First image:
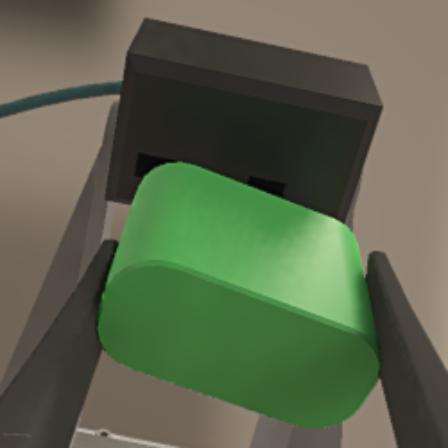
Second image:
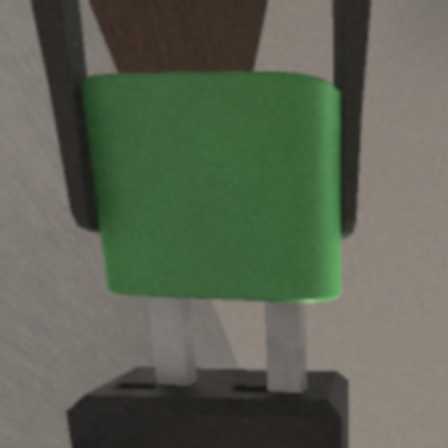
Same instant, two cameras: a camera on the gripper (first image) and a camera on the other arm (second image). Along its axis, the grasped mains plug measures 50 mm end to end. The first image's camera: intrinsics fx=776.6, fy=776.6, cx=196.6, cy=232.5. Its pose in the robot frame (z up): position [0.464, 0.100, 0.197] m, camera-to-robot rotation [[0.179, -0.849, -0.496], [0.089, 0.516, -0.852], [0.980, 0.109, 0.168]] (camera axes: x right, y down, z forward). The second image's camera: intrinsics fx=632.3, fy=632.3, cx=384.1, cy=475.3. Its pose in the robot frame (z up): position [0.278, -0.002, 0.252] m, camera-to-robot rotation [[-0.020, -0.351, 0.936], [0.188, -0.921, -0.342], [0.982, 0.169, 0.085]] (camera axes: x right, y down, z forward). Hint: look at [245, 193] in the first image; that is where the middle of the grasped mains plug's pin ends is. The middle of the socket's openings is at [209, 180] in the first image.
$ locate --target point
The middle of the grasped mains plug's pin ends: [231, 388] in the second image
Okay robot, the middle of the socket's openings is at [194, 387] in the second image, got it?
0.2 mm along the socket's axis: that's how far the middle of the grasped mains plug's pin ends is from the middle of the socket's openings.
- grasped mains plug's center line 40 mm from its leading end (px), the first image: [240, 311]
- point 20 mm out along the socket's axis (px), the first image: [202, 231]
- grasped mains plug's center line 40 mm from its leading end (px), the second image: [217, 153]
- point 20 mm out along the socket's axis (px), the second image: [184, 277]
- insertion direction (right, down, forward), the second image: [-0.02, 0.94, 0.35]
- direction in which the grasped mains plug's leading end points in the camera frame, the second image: [-0.02, 0.94, 0.35]
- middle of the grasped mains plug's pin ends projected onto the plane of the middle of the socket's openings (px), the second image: [231, 389]
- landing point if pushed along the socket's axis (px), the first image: [245, 193]
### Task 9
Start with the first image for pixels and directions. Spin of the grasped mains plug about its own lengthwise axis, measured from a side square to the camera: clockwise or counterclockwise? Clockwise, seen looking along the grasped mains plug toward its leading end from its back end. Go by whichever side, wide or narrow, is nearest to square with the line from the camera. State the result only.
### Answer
clockwise
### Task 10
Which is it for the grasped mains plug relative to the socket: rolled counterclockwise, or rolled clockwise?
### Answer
clockwise
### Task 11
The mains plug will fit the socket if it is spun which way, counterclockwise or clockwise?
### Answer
counterclockwise
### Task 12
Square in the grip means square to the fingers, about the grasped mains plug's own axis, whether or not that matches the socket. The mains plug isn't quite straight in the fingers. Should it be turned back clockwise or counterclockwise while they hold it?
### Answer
It should be turned back counterclockwise, 21 degrees.
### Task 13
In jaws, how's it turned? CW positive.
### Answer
+21°
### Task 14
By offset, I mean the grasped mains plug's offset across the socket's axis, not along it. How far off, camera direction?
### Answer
2 mm too far from the camera.
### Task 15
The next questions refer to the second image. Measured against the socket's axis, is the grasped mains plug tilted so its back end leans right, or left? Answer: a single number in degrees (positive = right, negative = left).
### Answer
0
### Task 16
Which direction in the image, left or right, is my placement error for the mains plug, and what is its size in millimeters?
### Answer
Right, 7 mm
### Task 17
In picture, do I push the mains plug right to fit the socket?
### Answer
No
